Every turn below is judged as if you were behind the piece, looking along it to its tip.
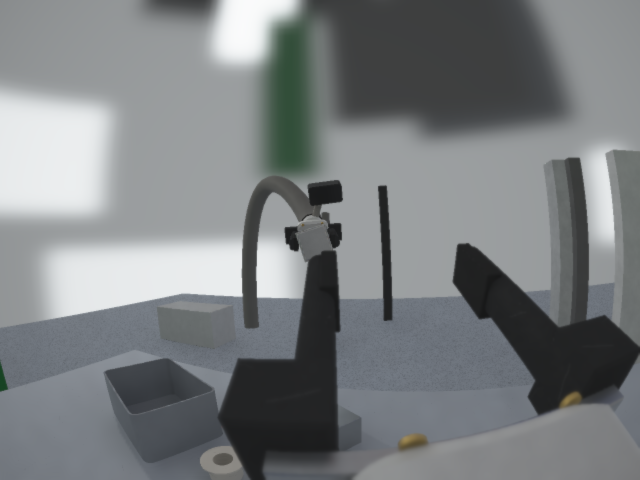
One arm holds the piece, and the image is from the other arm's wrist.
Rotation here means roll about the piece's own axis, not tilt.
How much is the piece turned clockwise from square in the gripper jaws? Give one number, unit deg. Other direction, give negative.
14
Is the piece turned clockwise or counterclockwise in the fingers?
Clockwise
